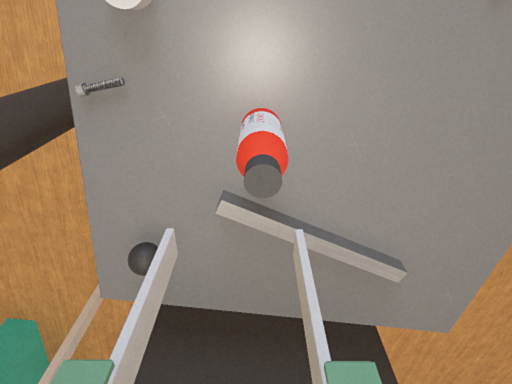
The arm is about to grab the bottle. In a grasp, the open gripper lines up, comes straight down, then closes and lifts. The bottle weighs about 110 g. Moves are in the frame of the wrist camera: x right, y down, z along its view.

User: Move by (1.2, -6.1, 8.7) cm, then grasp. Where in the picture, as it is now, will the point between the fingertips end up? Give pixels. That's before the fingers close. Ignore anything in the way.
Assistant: (258, 142)

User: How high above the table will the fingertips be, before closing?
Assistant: 10.3 cm

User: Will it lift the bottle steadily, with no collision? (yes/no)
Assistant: no
